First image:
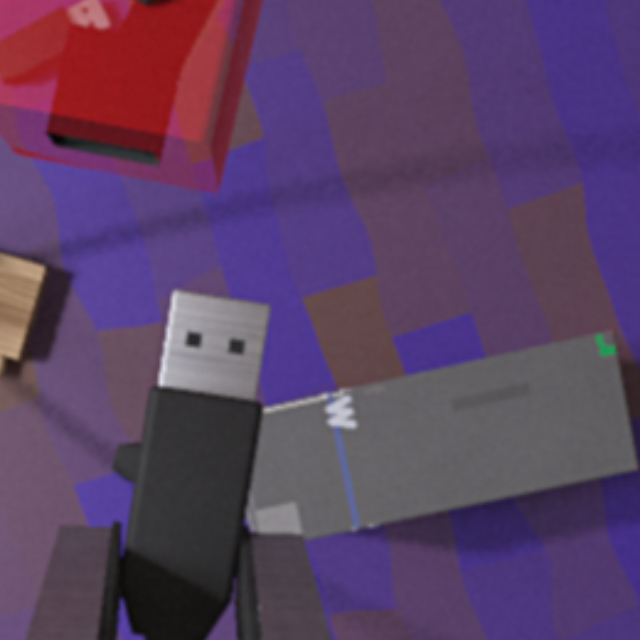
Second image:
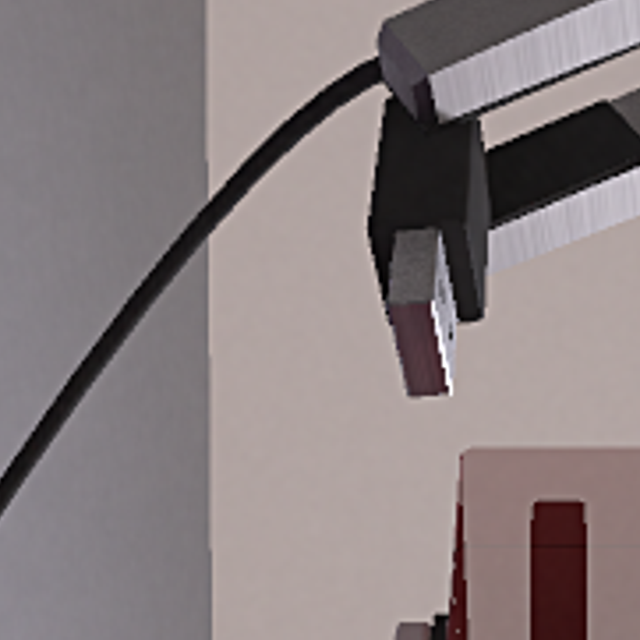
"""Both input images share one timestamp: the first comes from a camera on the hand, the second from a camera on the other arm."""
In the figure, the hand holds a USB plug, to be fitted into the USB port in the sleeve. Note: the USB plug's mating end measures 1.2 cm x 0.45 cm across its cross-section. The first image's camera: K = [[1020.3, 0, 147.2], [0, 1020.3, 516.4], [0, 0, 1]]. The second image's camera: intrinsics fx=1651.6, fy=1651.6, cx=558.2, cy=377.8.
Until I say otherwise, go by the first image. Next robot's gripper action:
Swing the USB plug's rear end 4° left, pivoting on its tip. Roll it 6° counterclockwise, as seen from its rear end. Move the USB plug 17.5 mm left and 10.6 mm toward the camera. Then push it straight in.
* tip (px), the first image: [221, 299]
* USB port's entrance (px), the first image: [103, 149]
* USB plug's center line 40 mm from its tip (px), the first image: [170, 616]
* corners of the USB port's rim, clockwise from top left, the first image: [44, 131], [154, 152], [160, 167], [54, 146]
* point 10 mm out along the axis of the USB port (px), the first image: [83, 237]
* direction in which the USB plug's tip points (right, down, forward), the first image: [0.16, -0.99, -0.05]
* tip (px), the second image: [420, 351]
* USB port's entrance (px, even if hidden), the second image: [558, 550]
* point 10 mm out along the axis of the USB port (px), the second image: [558, 483]
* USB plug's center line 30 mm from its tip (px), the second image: [435, 177]
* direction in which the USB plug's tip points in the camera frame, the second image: [0.01, 0.65, -0.76]
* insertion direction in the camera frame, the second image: [0.00, 0.60, -0.80]
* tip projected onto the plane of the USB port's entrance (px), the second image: [411, 424]
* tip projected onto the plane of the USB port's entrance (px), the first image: [243, 208]

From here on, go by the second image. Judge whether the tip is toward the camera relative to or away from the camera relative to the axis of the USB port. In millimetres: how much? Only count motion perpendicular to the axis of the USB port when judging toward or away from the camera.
toward, 14.6 mm

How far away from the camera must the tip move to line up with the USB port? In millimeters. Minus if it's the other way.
14.6

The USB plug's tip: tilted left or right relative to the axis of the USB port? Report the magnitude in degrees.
right, 1°
